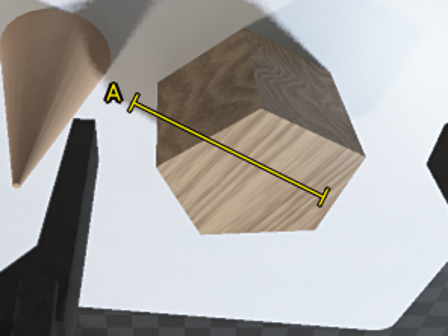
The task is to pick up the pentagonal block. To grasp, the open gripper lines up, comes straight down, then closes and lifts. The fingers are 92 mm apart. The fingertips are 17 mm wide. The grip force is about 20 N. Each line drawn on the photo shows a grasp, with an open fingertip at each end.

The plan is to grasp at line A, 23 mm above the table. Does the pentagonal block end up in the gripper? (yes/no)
yes
